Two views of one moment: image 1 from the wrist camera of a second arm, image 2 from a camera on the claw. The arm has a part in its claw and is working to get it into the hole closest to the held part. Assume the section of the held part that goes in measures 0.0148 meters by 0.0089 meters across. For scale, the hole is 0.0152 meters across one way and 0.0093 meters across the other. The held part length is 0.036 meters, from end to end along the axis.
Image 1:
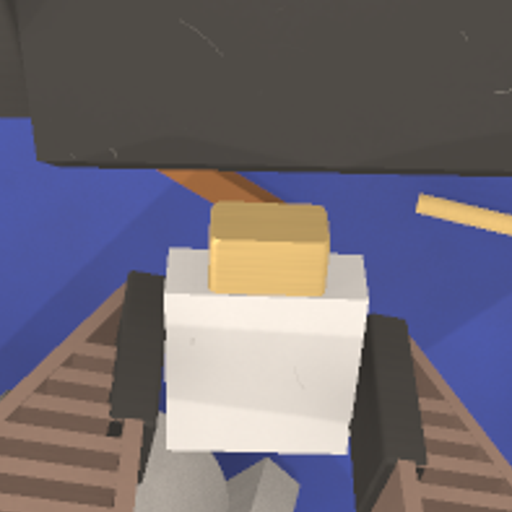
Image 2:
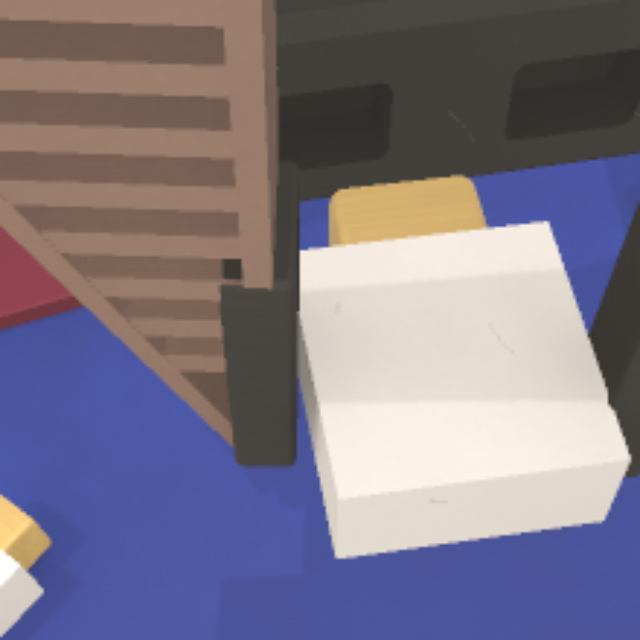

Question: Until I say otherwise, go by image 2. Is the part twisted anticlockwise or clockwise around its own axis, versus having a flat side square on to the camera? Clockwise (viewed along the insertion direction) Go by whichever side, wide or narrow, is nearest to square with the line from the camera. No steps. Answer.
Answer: Clockwise

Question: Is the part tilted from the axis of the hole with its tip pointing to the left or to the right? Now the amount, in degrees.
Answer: 2 deg right

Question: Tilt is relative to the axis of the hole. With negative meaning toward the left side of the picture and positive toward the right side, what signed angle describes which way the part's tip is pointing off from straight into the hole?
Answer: +2°

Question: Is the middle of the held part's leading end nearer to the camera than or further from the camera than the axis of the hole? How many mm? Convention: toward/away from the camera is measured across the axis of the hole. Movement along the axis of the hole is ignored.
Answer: 2 mm further

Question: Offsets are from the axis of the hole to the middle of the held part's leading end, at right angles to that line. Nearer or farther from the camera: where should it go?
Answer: nearer
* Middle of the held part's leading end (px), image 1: [269, 221]
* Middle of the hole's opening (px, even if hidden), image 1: [226, 124]
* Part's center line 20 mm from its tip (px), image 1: [262, 343]
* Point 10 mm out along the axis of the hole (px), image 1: [226, 199]
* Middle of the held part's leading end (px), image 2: [398, 216]
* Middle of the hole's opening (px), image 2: [321, 130]
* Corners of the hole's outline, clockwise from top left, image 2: [248, 100], [393, 81], [388, 158], [254, 176]
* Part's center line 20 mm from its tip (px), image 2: [439, 368]
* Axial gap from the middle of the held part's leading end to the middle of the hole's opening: 13 mm
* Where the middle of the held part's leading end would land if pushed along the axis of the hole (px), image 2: [370, 127]
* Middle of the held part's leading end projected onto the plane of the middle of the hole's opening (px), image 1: [272, 124]

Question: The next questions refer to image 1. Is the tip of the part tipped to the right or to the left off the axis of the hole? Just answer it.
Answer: Right

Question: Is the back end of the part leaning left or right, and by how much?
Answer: Left, 2°
